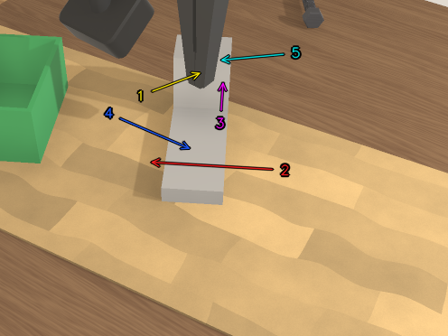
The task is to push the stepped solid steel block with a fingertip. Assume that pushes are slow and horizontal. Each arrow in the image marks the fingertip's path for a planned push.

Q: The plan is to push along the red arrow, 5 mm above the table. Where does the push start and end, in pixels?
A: From (272, 169) to (152, 162)

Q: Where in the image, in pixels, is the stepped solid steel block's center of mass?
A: (200, 106)

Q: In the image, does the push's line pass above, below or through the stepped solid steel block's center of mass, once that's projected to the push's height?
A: Below it

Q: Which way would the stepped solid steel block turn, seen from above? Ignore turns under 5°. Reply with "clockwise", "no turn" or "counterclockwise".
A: clockwise
